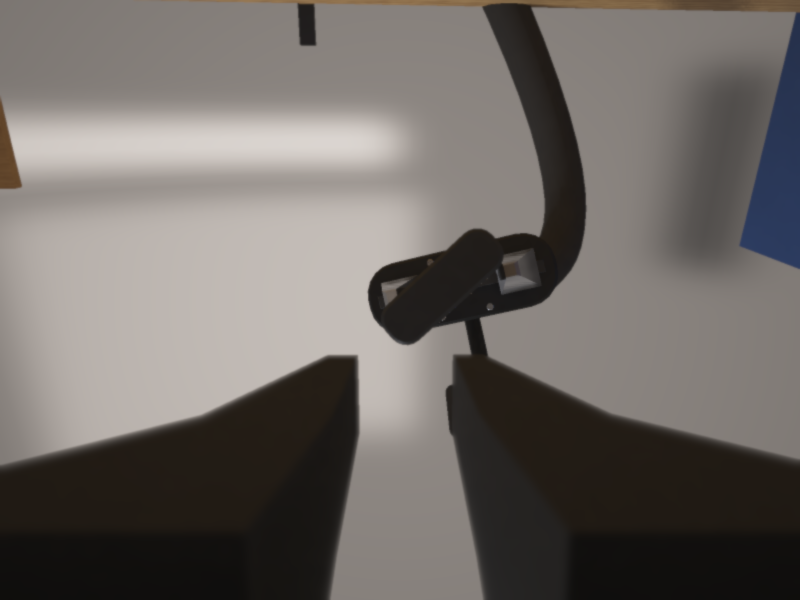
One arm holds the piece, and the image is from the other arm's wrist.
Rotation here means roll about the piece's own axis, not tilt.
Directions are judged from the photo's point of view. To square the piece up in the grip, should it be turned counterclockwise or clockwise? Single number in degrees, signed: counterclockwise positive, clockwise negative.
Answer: -30
